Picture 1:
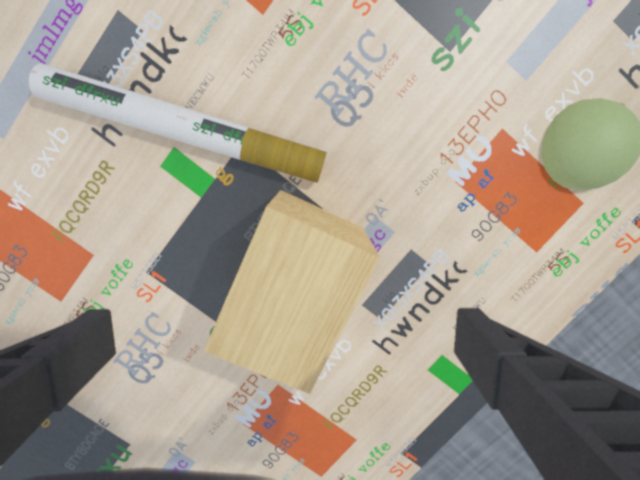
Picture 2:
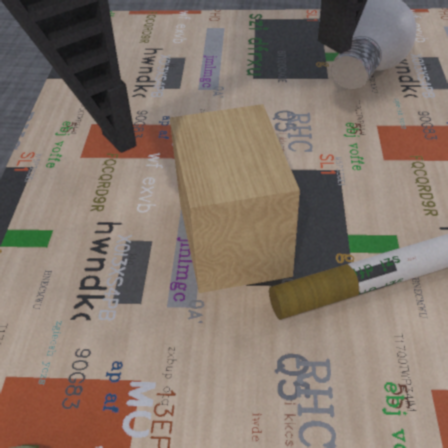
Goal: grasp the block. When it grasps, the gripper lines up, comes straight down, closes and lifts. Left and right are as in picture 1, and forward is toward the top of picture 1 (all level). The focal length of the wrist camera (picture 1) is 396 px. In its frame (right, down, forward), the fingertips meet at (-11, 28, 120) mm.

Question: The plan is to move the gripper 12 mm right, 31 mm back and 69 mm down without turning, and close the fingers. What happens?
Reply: It's held firmly, and lifts cleanly.
